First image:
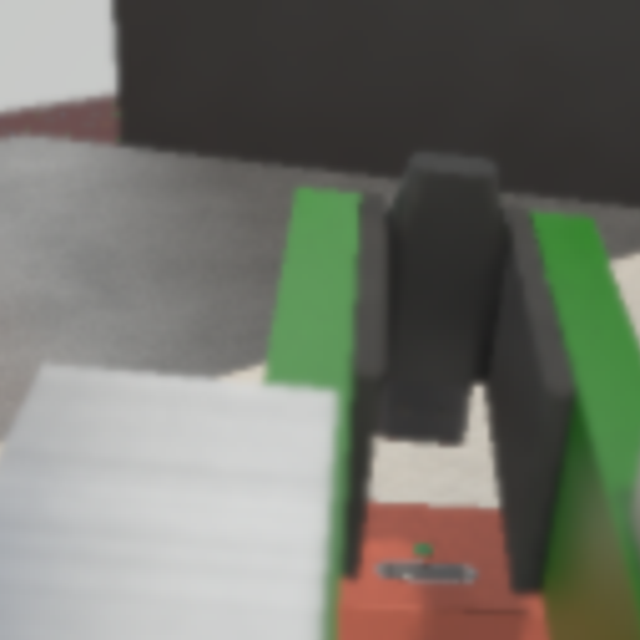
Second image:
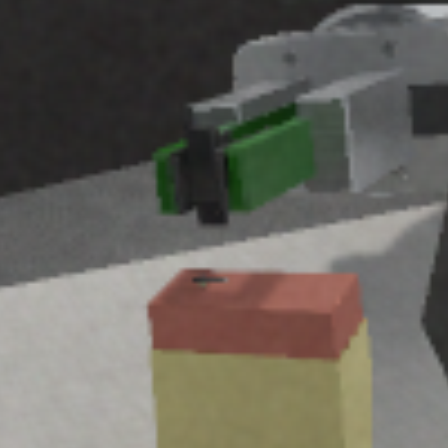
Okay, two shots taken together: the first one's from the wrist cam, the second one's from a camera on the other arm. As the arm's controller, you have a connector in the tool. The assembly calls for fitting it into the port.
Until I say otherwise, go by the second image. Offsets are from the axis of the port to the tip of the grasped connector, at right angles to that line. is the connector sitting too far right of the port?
yes
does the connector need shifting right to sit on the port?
no
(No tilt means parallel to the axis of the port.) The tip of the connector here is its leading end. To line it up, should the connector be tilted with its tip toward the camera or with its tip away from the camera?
Tilt it 8° with its tip away from the camera.
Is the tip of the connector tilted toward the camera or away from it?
toward
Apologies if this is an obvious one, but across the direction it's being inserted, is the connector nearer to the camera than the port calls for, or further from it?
further
